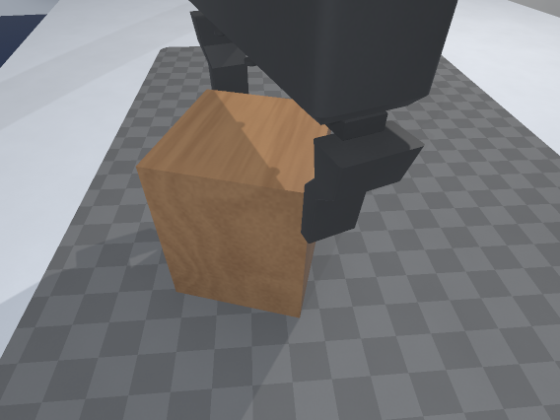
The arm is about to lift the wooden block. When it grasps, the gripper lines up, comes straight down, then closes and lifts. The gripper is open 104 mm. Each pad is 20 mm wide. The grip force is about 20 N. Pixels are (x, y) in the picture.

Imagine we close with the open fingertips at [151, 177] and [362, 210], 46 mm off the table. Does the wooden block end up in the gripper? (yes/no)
yes
